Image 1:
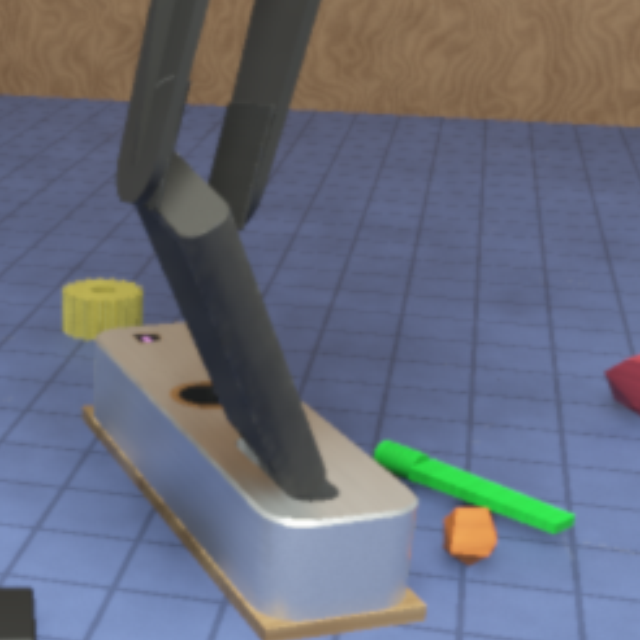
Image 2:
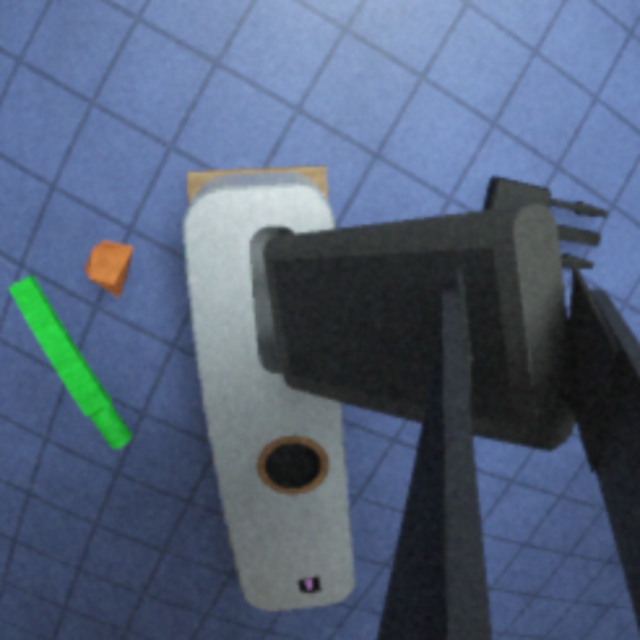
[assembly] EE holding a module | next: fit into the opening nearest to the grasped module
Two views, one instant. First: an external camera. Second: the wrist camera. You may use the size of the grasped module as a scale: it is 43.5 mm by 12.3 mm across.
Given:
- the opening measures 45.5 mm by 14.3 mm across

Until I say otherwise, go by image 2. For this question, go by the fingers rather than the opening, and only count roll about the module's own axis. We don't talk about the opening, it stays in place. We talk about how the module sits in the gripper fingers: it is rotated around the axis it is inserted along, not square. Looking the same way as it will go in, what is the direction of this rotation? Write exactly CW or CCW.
CCW
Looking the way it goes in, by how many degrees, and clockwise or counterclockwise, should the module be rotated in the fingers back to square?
It should be rotated 11° clockwise back to square.
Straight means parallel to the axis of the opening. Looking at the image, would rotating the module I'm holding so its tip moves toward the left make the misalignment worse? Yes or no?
Yes
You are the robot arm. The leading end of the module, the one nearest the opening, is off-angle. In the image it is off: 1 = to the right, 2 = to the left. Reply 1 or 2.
2
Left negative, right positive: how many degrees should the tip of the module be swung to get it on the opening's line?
28°
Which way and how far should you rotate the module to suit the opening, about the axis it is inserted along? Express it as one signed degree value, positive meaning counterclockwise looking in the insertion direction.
-2°
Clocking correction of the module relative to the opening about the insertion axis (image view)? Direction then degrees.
CW 2 deg
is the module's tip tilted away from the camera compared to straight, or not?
yes
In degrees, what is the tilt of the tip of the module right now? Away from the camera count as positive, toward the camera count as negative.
+13°
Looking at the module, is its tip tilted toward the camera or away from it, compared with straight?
away
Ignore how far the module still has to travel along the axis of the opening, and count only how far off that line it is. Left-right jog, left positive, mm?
3.3 mm
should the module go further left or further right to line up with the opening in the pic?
further left
